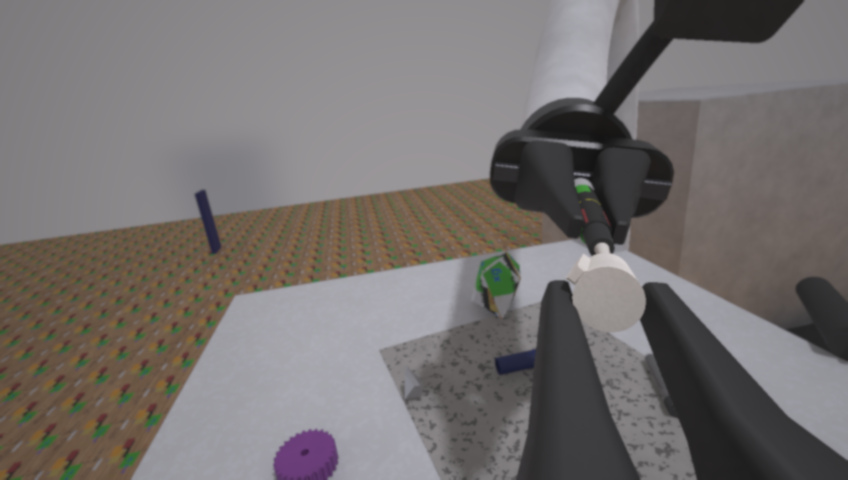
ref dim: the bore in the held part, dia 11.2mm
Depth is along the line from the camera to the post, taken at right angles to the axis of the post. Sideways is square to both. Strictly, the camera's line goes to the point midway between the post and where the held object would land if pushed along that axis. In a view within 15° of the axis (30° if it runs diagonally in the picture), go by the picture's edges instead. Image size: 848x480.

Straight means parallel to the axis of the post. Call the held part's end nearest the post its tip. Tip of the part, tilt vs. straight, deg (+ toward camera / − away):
-25°

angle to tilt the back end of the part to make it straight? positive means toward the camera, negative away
-25°

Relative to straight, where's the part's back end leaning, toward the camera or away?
It's leaning toward the camera.

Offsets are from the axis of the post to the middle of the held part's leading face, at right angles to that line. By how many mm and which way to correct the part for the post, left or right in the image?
1.8 mm right

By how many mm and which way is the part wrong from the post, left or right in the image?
1.8 mm left

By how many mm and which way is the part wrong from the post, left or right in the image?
1.8 mm left

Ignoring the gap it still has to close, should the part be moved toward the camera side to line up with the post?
No

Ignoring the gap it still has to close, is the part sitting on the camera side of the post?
Yes
